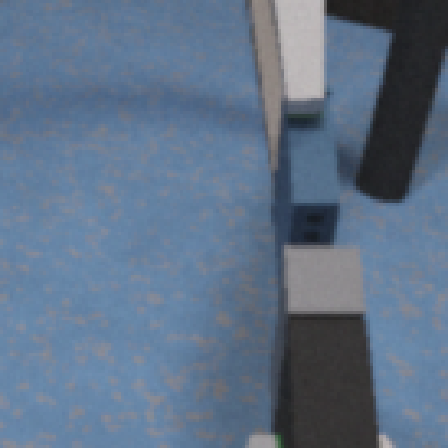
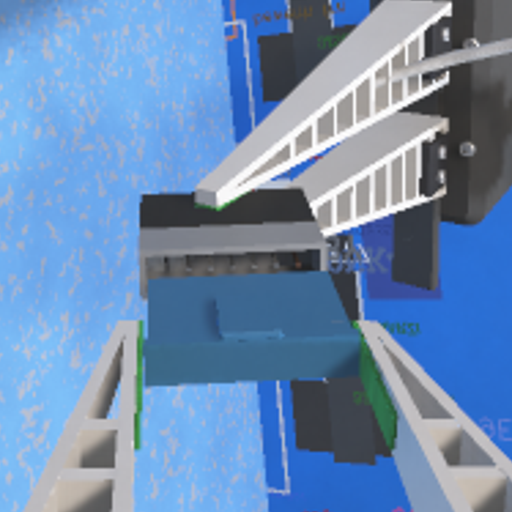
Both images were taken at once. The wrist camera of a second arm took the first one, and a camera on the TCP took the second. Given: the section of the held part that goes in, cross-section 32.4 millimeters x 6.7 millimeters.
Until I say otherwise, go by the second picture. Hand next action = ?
It's lined up and straight, so guide it straight in.
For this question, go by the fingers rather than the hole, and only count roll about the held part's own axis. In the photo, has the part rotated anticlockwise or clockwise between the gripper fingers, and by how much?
It has rotated 3° anticlockwise between the fingers.
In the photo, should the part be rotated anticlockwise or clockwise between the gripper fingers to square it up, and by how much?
It should be rotated 3° clockwise between the fingers.
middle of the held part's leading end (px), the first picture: (307, 268)
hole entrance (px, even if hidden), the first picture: (310, 316)
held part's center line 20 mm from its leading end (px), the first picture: (299, 166)
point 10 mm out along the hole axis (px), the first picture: (306, 259)
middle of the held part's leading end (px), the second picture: (238, 291)
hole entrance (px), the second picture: (233, 271)
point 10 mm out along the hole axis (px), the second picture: (238, 296)
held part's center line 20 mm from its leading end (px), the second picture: (250, 351)
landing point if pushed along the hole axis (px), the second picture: (234, 271)
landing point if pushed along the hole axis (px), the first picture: (310, 315)
